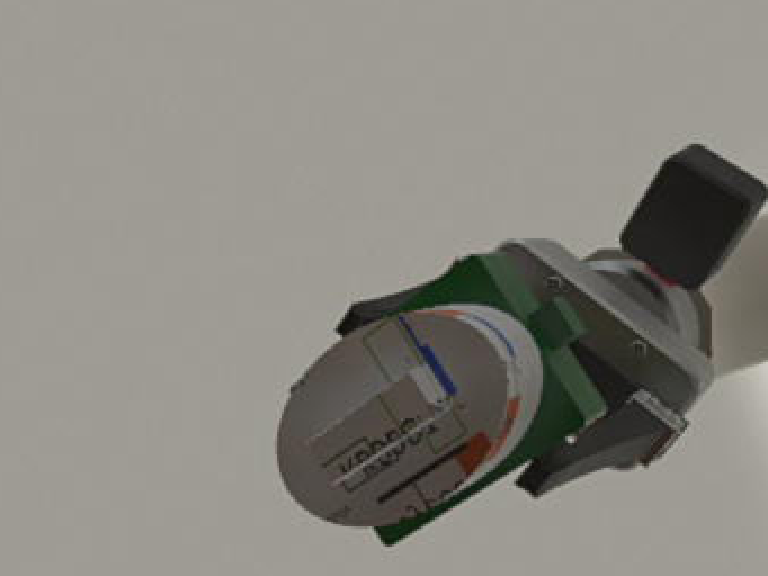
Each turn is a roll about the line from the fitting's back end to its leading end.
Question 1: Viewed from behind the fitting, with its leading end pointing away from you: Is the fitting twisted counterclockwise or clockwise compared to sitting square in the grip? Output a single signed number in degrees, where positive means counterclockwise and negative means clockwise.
18
